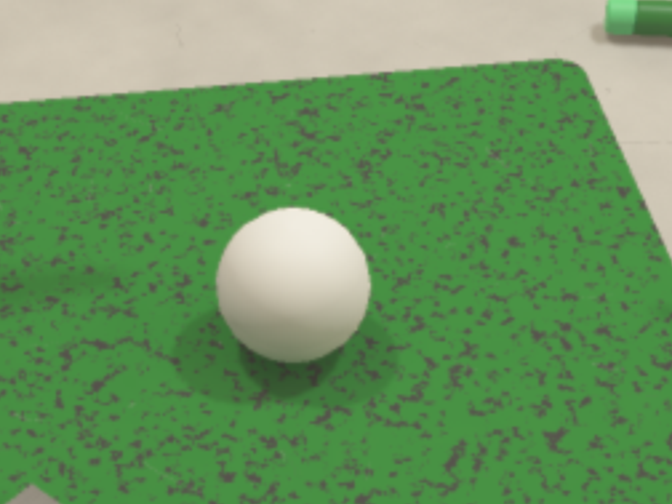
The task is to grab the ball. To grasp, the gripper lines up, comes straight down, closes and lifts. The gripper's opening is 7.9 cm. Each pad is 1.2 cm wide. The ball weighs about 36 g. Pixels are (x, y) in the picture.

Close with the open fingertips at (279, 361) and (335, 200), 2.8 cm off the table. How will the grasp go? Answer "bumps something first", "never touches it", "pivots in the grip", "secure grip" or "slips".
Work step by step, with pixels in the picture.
Way in: clear.
The fingers overlap it by 2.0 cm from their tips.
Width at the pads: 4.6 cm
Once gripped, the pads press on it about 10° from head-on.
Weight: about 36 g
Center of mass: (293, 285), 0.5 cm horizontally from the middle of where it's gripped
The pads can hold that.
Answer: secure grip
